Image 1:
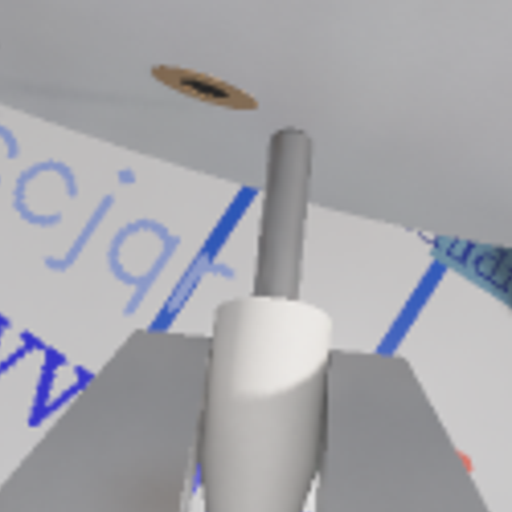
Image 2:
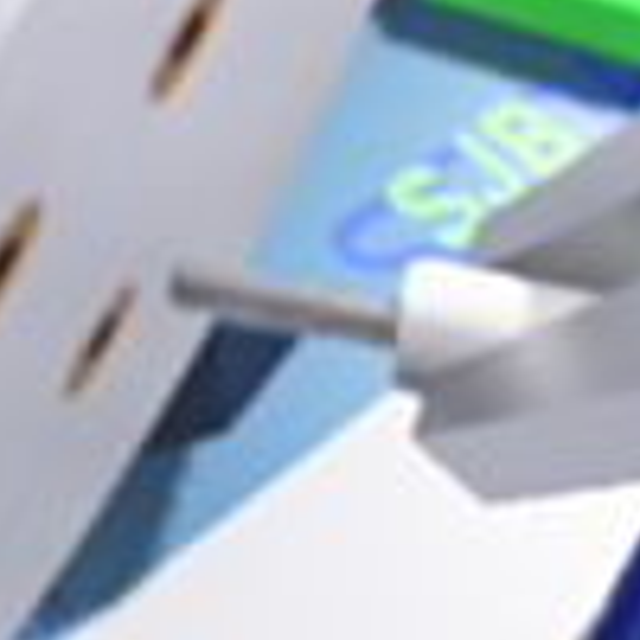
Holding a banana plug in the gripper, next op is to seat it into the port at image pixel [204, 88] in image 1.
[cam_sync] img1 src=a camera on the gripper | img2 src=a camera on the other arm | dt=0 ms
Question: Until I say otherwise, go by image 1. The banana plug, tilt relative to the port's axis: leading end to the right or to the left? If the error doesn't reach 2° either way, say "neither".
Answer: left

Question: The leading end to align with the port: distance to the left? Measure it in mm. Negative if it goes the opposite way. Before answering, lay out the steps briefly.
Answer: Leading end at (292, 135), port at (204, 88)
Gap along the axis ≈ 1.7 mm
Pushed straight in, it lands at (298, 118)
Its miss has a component of 98.6 px to the right
Scale that way ≈ 10.92 px/mm
Offset = 98.6 / 10.92 = 9.0 mm
So: 9.0

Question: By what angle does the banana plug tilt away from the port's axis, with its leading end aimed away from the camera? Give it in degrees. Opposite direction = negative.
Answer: 16
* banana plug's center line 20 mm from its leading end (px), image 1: (271, 339)
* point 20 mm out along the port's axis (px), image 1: (133, 291)
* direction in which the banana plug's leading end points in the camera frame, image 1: [0.11, -0.95, 0.29]
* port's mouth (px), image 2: (99, 340)
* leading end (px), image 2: (174, 282)
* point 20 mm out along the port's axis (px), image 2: (335, 476)
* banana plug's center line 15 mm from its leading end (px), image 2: (367, 319)
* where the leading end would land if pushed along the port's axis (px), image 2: (154, 272)

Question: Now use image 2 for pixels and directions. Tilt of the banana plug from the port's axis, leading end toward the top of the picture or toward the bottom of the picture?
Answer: down

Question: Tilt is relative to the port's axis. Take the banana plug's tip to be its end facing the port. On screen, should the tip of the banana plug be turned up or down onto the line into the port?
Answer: up
